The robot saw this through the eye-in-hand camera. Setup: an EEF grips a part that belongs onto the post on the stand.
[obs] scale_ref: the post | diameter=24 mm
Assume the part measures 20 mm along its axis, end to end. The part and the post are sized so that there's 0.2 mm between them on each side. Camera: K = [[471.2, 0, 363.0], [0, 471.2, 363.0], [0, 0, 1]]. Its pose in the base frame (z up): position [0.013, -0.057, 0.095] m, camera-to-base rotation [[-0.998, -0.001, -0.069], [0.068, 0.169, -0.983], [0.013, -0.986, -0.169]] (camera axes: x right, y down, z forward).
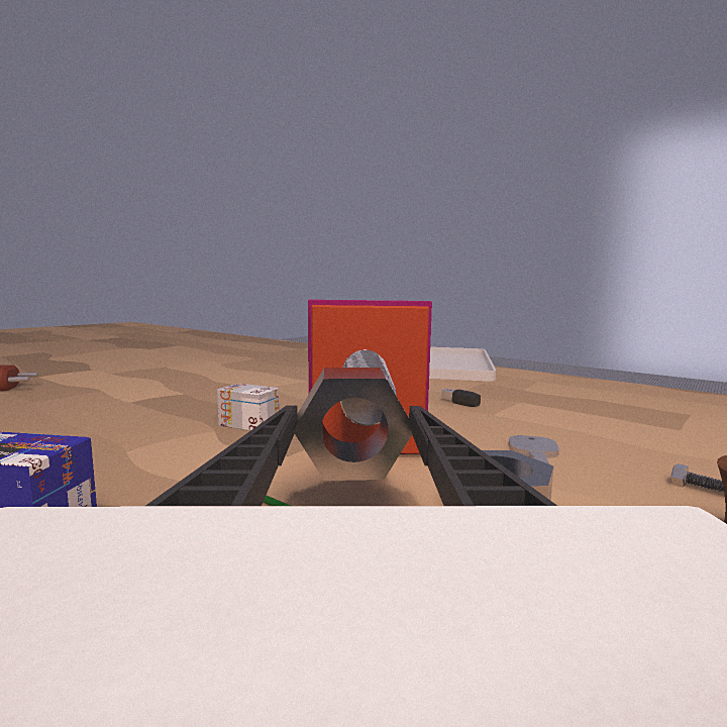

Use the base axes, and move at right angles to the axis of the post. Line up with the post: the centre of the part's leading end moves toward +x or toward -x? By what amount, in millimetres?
6.6 mm -x
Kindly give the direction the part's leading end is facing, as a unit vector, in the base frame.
[0.01, -1.00, 0.02]
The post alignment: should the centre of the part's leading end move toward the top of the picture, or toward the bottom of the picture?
Up
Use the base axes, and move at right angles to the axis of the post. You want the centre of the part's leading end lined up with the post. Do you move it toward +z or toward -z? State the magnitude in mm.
6.0 mm +z
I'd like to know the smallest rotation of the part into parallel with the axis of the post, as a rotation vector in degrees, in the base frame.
[1, 0, -3]
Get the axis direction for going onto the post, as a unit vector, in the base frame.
[-0.05, -1.00, 0.00]
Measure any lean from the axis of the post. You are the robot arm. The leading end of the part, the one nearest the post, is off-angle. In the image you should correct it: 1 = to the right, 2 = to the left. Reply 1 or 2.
1
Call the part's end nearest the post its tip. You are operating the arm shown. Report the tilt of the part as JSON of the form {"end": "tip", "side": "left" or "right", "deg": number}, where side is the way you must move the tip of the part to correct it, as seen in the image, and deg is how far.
{"end": "tip", "side": "right", "deg": 3.2}
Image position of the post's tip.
[368, 398]
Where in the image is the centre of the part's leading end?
[351, 414]
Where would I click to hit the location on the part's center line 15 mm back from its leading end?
[353, 425]
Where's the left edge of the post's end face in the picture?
[341, 398]
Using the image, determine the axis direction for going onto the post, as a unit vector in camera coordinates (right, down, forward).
[-0.02, -0.17, 0.99]
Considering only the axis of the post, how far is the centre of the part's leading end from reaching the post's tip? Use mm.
Hard to tell when looking along the axis: roughly 0 to 11 mm. A look from the side would help.
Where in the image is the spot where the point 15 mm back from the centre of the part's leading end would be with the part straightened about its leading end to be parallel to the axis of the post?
[351, 425]
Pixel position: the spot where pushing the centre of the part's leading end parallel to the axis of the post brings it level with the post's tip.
[351, 413]
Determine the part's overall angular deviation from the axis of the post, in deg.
3.4
